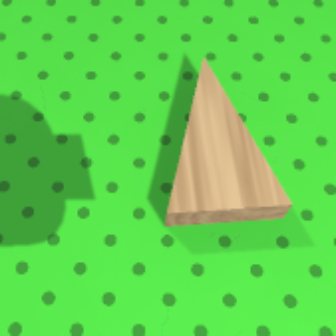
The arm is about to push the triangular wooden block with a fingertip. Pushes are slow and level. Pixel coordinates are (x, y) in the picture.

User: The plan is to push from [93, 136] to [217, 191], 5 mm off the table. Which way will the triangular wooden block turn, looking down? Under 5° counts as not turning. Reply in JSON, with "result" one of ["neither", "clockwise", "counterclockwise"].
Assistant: {"result": "counterclockwise"}
